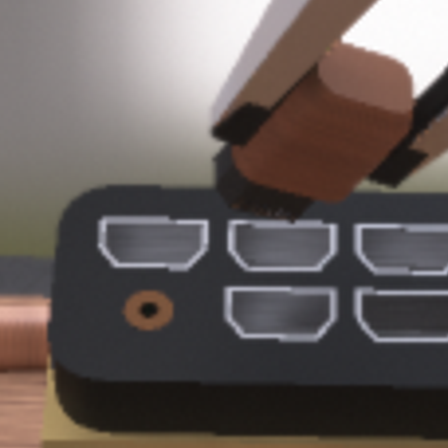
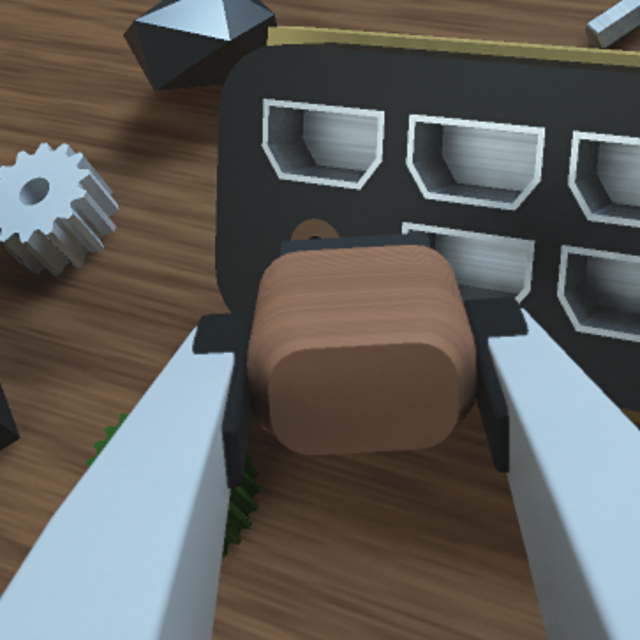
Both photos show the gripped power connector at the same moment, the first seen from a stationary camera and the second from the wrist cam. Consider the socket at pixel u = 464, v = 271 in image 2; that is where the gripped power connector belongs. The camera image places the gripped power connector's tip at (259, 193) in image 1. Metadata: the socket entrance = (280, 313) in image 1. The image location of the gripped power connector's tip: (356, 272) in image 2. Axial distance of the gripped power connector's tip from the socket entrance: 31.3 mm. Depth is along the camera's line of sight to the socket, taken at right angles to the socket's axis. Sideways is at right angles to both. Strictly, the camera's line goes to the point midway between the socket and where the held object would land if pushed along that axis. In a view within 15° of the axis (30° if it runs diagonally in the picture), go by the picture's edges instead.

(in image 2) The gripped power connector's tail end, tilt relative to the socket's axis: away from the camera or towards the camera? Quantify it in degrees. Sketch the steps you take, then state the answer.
Tip at (356, 272)
30 mm back along its center line: (361, 356)
If it were straight, that would be at (243, 321)
The difference has a component of 74.9 px towards the camera
At about 7.38 px/mm, that's 74.9 / 7.38 = 10.1 mm
Its tail end leans asin(10.1 / 30) = 20° that way, so its tip points away from the camera
So: Towards, 20°
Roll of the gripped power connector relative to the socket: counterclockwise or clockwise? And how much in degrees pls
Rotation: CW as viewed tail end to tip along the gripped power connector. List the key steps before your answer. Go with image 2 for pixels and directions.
Across its tip, its midline runs from (284, 276) to (428, 268)
Matched to the socket, that would run from (284, 270) to (428, 274)
So it's rolled about 5° counterclockwise
So: Counterclockwise, 5°
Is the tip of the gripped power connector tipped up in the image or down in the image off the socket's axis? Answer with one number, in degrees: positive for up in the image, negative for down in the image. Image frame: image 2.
18
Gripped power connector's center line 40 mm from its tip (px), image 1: (361, 80)
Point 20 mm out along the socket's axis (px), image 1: (281, 251)
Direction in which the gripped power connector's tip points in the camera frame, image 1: [-0.51, 0.41, 0.76]
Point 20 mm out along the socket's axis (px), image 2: (415, 297)
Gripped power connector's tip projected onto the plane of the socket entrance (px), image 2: (440, 235)
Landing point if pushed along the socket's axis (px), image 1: (259, 292)
